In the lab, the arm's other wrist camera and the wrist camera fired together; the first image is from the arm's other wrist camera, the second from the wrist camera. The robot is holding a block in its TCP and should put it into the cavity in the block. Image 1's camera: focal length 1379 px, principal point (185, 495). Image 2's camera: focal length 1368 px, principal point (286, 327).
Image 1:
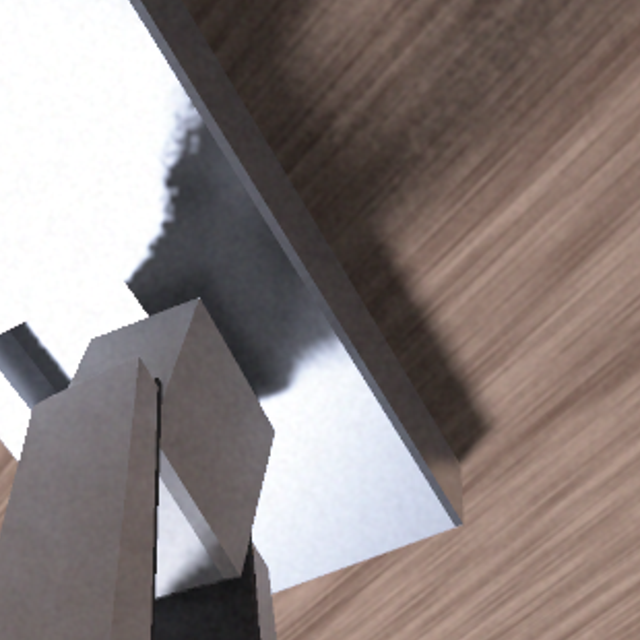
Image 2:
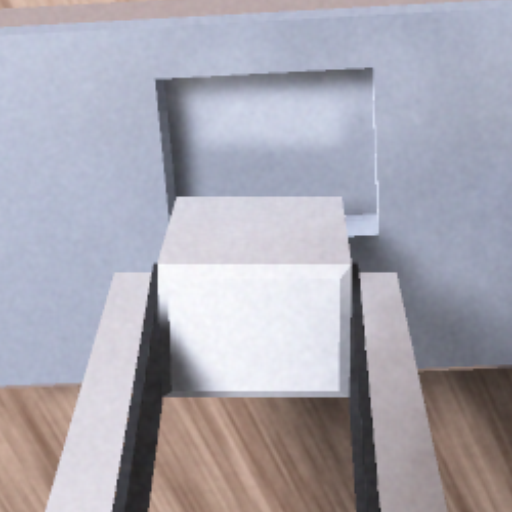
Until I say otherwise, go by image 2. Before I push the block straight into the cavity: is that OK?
No. Tilt the block's back end 3 degrees away from the camera, pivoting on its leading end. Turn it 3 degrees counterclockwise, as seen from its back end. Shift the block 0.90 cm towards the camera. Then slide it straight in.
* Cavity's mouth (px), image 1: (106, 390)
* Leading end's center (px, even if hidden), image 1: (185, 380)
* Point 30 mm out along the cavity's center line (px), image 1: (44, 592)
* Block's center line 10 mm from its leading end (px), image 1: (165, 440)
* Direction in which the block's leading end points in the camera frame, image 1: [0.19, -0.61, 0.77]
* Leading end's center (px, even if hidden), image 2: (259, 252)
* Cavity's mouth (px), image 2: (269, 158)
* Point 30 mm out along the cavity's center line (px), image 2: (252, 268)
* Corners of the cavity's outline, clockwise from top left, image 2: (154, 79), (373, 67), (379, 234), (171, 244)
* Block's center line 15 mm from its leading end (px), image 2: (256, 302)
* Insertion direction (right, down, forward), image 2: [0.03, -0.40, 0.92]
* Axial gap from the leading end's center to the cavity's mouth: 0.23 cm
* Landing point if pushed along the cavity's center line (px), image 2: (261, 244)
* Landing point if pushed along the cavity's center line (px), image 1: (188, 367)
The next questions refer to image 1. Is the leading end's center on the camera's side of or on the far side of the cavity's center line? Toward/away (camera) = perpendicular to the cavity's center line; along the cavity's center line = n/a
Camera's side
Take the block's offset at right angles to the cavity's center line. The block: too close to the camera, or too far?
Too close
